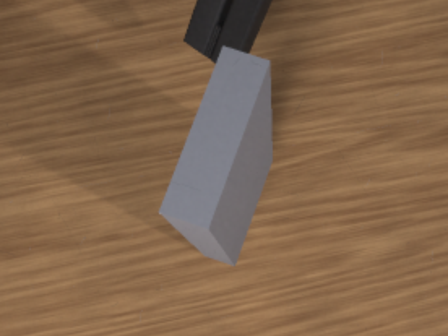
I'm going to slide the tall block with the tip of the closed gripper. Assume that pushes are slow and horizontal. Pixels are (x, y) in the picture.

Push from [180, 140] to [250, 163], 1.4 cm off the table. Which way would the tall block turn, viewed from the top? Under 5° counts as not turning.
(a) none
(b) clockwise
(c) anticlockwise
b
